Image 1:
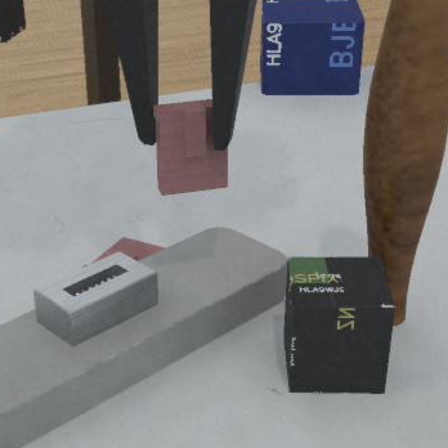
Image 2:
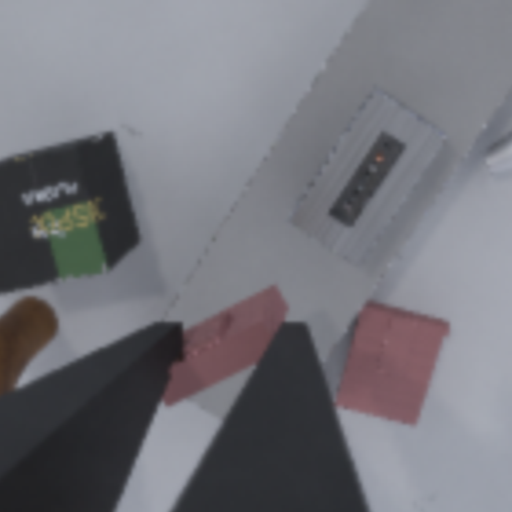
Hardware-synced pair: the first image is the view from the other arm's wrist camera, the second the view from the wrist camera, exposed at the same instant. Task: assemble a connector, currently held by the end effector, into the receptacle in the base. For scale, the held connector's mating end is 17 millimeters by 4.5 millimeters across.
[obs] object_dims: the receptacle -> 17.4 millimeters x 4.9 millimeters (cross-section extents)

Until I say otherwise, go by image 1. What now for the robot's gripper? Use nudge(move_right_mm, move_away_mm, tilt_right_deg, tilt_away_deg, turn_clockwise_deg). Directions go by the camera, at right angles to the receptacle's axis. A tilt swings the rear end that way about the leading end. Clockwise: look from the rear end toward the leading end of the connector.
nudge(-25.1, -12.7, 0, 0, -29)

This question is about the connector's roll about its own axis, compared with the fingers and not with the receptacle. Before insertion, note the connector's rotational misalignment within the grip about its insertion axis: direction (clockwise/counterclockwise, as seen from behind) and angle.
Counterclockwise, 27.7°

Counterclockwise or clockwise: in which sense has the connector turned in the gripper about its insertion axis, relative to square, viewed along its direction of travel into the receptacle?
Counterclockwise

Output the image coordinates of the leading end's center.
[192, 188]

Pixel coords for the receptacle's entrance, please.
[95, 280]

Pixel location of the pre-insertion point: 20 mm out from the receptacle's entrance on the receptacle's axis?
[90, 208]

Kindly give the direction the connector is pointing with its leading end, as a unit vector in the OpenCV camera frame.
[0.03, 0.86, 0.52]

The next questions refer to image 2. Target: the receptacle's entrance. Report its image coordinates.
[366, 180]

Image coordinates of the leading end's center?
[236, 318]

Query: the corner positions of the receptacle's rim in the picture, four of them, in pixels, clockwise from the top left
[382, 130], [406, 145], [350, 229], [327, 213]

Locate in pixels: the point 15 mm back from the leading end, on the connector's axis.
[221, 349]

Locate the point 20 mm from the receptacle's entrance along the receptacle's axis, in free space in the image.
[363, 200]

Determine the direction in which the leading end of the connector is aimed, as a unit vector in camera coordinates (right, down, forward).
[0.00, -0.23, 0.97]

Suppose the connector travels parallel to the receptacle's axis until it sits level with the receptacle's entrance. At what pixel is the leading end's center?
[251, 288]

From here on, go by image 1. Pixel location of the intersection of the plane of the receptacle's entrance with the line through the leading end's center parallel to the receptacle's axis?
[193, 250]
